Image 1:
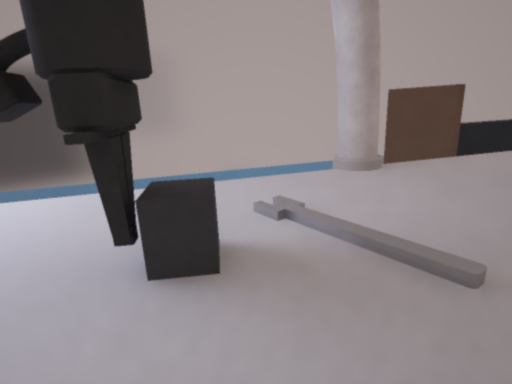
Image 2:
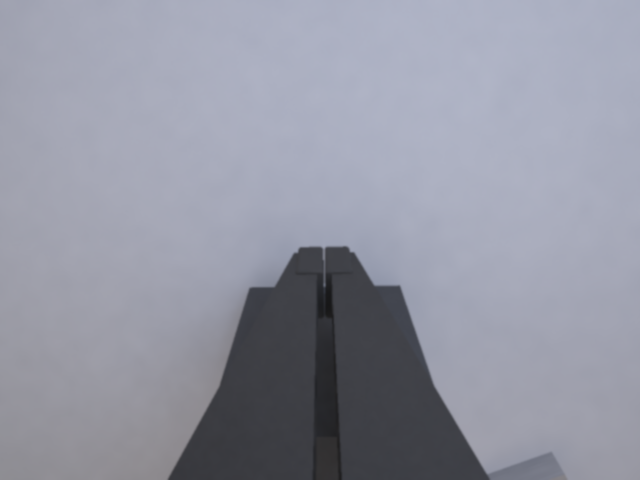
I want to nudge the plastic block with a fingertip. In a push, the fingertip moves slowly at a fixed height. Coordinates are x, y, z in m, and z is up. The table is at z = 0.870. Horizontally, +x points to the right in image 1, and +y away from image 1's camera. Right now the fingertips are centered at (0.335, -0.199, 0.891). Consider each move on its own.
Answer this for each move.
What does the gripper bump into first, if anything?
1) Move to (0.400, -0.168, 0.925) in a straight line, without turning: The plastic block
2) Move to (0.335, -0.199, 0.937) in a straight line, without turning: Nothing
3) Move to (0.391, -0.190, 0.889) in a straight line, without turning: The plastic block
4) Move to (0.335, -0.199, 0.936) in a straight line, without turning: Nothing
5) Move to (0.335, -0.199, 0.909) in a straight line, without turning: Nothing
